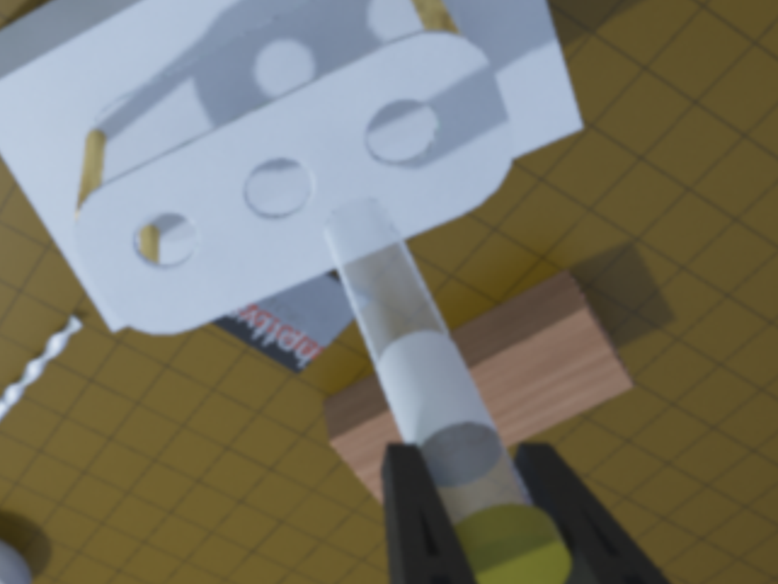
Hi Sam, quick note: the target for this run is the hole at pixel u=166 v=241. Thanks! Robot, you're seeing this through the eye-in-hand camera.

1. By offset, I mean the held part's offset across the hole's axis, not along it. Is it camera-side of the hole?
Yes.
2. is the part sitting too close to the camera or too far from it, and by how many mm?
too close to the camera, 6.1 mm
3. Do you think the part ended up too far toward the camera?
Yes
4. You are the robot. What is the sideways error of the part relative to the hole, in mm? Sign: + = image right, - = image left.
+36.5 mm
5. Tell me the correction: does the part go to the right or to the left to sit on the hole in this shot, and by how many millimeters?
To the left, 36.5 millimeters
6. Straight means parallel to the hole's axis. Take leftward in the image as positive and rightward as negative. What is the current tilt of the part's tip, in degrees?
5°
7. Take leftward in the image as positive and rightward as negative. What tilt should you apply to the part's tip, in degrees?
-5°
